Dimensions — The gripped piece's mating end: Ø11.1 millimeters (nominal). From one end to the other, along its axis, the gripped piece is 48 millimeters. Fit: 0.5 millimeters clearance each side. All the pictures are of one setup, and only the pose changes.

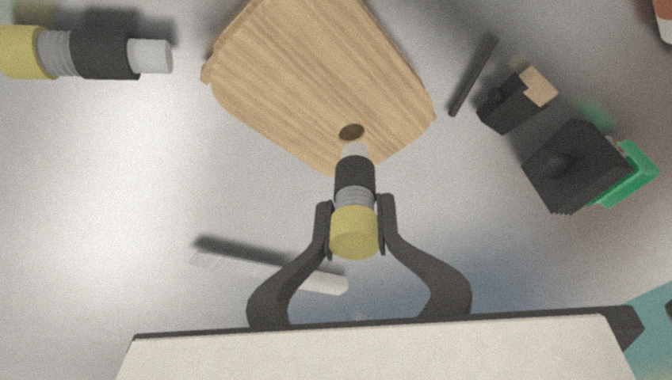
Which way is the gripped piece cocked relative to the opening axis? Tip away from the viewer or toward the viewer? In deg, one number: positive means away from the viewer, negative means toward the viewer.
7.8
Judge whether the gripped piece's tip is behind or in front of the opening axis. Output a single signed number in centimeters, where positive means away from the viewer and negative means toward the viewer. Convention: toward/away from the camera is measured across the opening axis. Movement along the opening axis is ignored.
-0.2
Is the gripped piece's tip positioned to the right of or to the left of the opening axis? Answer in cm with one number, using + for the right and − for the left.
-0.1
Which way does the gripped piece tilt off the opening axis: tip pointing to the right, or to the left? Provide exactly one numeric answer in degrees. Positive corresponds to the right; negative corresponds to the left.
10.0
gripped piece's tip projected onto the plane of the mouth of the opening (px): x=349, y=131

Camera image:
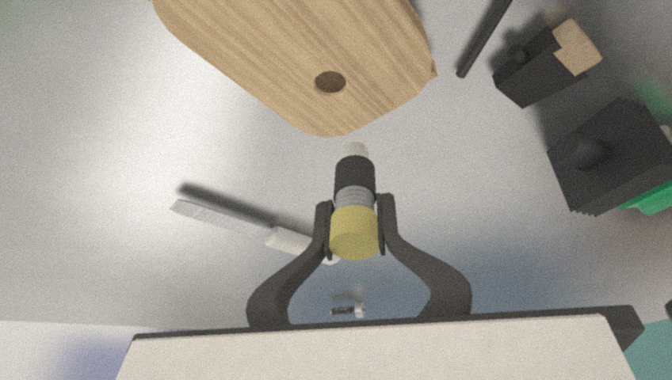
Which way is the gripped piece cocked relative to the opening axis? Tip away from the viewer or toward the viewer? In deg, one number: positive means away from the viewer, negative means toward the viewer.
10.6
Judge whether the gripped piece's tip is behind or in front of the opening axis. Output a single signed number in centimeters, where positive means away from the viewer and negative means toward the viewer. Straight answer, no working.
2.6
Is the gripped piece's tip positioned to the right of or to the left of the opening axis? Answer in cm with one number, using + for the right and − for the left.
1.0
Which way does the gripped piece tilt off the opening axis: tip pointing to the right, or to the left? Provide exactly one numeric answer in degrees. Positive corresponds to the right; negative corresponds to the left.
1.7
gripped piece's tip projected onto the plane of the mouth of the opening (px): x=354, y=131

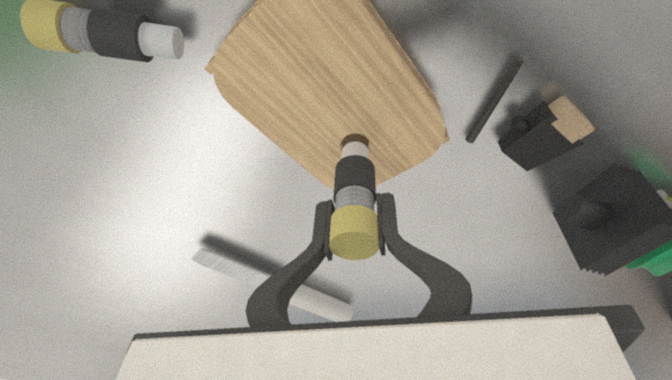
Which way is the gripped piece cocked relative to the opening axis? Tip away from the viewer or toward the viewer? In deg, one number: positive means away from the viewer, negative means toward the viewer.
0.0
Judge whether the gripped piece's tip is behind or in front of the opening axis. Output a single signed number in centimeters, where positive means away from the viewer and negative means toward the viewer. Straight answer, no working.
0.0
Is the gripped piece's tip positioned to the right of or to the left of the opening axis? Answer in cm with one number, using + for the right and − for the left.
0.0
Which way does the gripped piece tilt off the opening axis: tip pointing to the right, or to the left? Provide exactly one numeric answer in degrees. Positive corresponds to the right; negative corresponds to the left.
0.0
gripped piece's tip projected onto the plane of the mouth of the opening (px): x=355, y=145

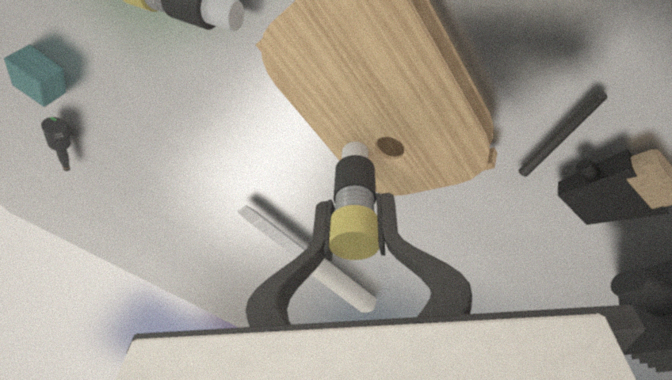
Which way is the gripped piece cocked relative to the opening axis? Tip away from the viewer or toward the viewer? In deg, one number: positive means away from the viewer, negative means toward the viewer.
9.7
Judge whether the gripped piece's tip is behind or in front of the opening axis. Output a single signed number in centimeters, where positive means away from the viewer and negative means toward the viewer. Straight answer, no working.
0.7
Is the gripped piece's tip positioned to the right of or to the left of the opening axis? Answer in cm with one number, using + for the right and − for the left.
-1.2
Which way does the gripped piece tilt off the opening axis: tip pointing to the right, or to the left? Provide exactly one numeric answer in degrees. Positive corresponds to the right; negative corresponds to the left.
-18.2
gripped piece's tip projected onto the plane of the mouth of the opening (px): x=357, y=147

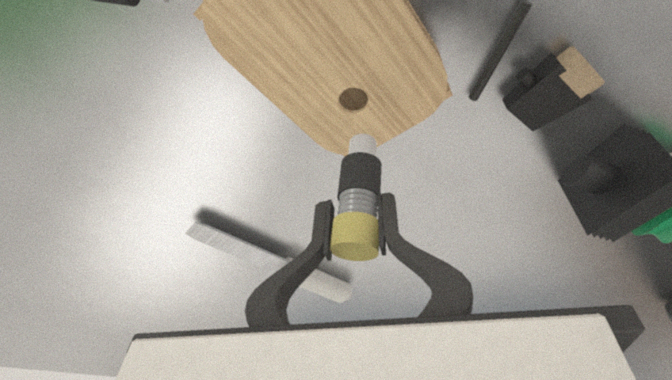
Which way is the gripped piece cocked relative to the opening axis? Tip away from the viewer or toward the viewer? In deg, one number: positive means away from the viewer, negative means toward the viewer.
-10.1
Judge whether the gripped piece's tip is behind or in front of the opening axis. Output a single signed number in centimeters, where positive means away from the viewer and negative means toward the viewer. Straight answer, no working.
1.1
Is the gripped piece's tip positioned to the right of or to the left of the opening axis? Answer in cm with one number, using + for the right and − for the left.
0.4
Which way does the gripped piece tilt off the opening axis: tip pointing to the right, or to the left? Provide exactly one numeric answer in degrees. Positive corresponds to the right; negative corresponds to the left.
4.2
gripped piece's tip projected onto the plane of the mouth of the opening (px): x=362, y=124

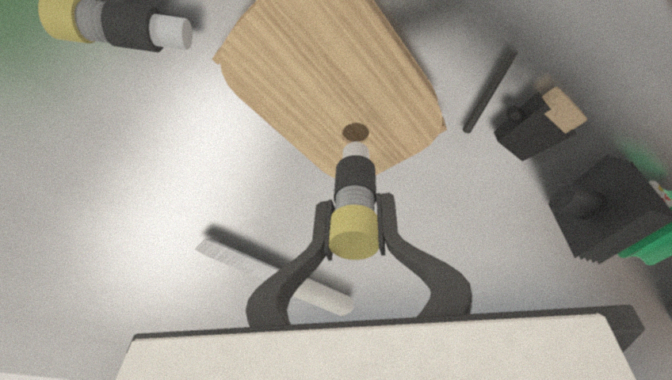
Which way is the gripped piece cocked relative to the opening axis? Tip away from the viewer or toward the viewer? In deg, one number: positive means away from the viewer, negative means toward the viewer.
0.0
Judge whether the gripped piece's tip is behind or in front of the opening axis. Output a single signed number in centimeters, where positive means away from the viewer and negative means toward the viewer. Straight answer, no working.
0.0
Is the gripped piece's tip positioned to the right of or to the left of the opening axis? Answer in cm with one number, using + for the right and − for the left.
0.0
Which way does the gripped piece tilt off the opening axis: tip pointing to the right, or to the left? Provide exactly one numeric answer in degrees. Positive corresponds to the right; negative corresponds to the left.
0.1
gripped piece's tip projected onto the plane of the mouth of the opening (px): x=356, y=134

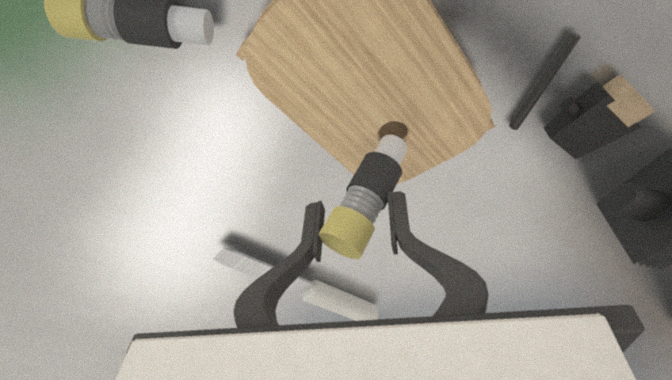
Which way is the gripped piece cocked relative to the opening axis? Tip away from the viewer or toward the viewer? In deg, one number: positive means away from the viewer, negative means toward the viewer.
-9.2
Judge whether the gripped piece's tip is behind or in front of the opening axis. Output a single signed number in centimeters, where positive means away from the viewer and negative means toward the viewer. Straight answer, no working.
0.2
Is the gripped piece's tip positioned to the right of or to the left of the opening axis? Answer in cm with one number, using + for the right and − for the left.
0.0
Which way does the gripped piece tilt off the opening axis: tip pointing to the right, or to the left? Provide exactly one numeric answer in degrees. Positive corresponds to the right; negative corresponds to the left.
27.6
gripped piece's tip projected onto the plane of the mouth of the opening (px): x=393, y=137

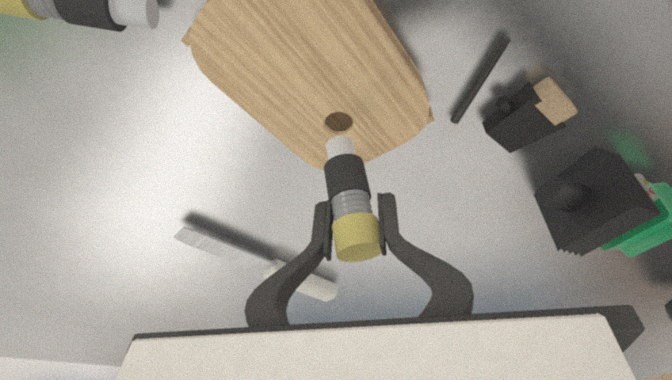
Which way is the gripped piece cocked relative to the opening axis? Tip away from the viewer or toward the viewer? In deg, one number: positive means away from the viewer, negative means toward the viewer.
-7.6
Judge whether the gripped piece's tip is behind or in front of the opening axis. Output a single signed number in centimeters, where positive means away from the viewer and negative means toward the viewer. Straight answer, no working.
0.3
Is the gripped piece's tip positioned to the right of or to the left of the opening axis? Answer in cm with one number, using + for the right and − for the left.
0.1
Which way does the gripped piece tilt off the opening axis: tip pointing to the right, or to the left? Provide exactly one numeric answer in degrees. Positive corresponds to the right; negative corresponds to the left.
-10.3
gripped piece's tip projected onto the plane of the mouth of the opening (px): x=339, y=129
